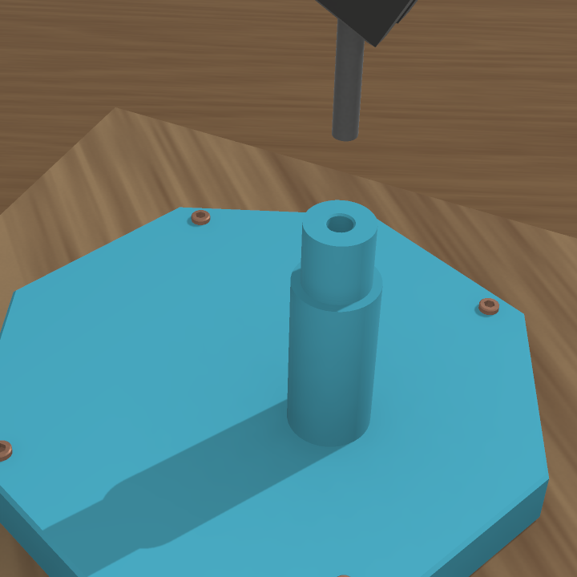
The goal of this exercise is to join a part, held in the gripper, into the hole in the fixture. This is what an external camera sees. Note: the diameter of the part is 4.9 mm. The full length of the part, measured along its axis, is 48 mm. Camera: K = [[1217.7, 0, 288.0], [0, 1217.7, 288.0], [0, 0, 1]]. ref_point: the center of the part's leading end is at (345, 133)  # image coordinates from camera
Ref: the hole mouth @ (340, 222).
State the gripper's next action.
It's lined up and straight, so push it straight in.
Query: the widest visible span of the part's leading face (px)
27
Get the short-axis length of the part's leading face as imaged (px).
15
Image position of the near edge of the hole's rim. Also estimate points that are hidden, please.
(339, 231)
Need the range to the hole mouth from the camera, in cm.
23.6 cm
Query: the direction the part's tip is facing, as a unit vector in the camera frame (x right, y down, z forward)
[-0.02, 0.75, 0.66]
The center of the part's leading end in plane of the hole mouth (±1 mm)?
no
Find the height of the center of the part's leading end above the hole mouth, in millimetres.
20.6
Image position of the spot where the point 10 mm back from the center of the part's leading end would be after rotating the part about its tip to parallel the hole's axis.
(347, 86)
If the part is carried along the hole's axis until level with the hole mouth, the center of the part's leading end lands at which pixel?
(339, 222)
